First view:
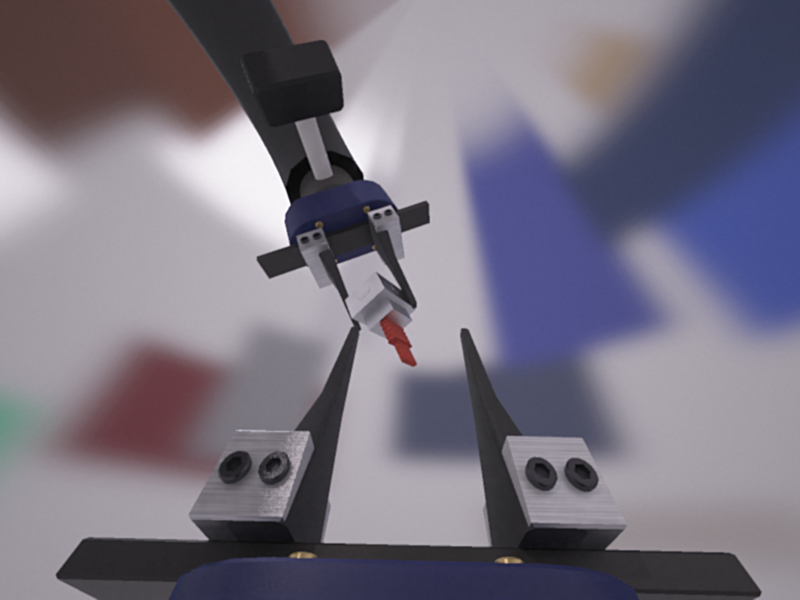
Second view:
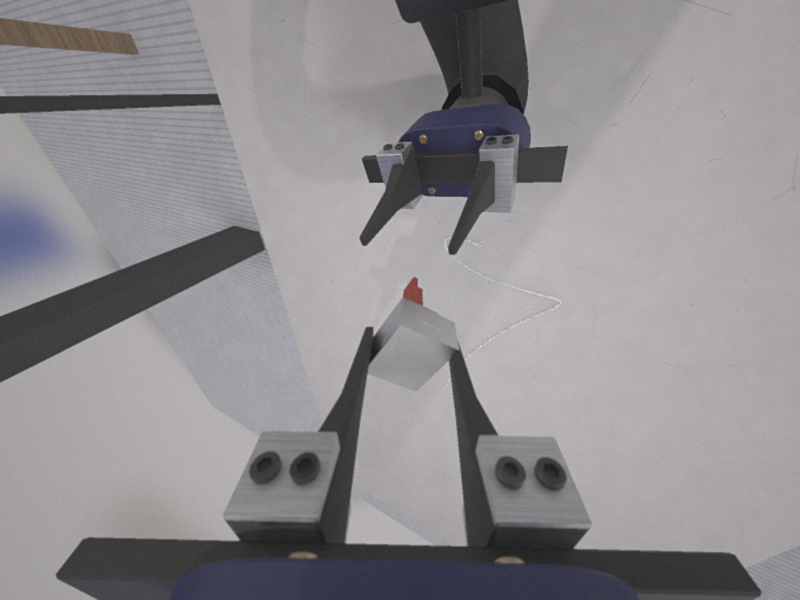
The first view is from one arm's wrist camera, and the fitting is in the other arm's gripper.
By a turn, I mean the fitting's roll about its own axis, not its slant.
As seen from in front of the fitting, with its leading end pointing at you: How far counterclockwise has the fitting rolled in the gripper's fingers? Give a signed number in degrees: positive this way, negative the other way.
30

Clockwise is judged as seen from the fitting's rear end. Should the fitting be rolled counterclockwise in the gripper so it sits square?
Yes

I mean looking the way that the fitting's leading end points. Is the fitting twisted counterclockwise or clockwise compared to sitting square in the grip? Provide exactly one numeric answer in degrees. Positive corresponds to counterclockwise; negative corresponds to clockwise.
-30

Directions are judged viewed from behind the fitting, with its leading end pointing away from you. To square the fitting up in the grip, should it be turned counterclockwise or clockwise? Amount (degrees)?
Counterclockwise, 30 degrees
